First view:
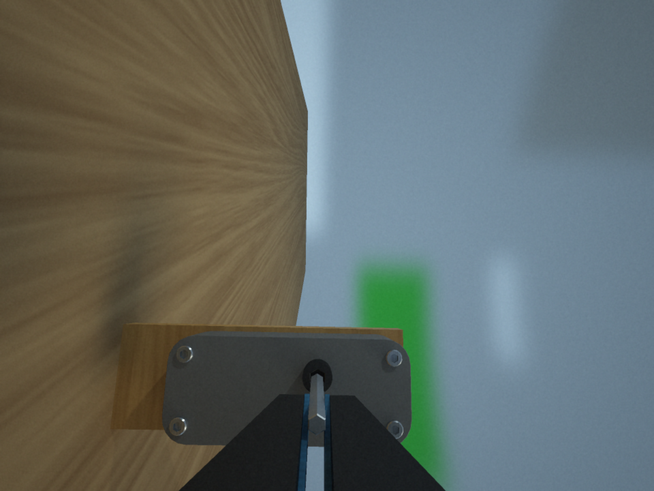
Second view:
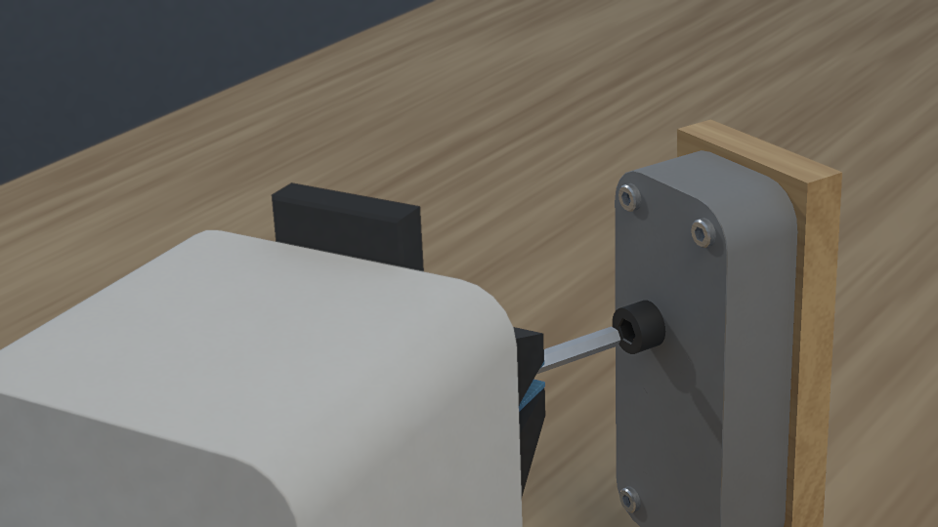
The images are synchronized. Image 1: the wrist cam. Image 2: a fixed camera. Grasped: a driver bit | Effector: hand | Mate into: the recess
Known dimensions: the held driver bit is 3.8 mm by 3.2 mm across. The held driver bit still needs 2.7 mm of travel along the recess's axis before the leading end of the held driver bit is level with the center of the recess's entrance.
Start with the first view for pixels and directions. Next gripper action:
It's lined up and straight, so guide it straight in.
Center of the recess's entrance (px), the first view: (317, 377)
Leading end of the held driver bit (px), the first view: (316, 380)
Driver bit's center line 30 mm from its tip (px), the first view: (316, 417)
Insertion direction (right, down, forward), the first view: [-0.02, 0.17, 0.99]
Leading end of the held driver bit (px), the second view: (615, 335)
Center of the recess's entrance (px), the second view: (626, 331)
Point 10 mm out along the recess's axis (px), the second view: (582, 346)
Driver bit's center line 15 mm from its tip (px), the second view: (548, 359)
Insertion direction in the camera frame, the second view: [0.84, -0.26, 0.48]
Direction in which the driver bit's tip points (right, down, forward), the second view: [0.83, -0.25, 0.49]
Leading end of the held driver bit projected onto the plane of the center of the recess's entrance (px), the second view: (627, 331)
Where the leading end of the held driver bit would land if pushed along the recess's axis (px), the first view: (317, 378)
